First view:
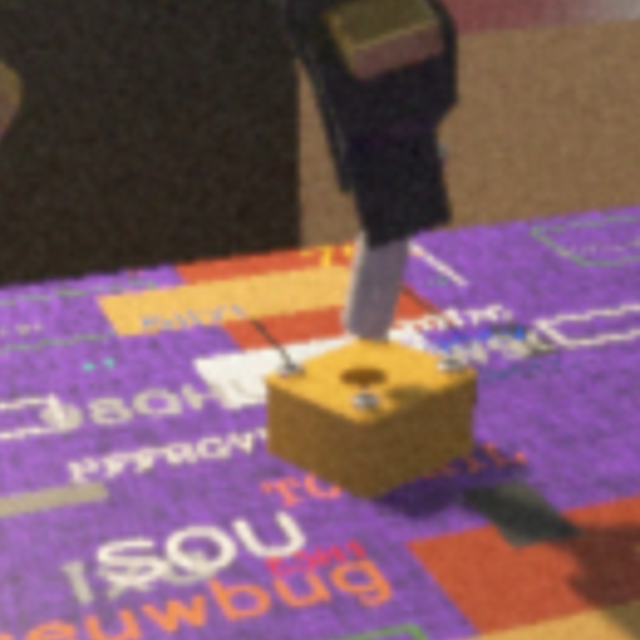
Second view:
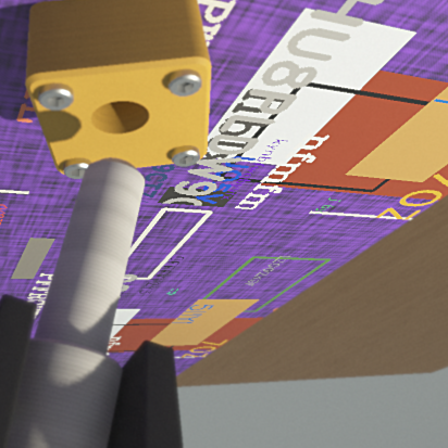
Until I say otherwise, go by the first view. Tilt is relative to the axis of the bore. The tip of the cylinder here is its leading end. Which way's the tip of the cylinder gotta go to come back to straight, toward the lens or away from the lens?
Toward

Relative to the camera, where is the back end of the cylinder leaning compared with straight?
Toward the camera

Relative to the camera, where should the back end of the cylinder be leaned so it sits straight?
Away from the camera

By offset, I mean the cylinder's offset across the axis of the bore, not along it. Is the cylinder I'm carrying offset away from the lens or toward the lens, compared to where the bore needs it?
It's offset toward the lens.

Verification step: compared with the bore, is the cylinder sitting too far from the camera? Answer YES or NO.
NO

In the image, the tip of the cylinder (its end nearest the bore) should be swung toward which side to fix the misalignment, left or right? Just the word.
right
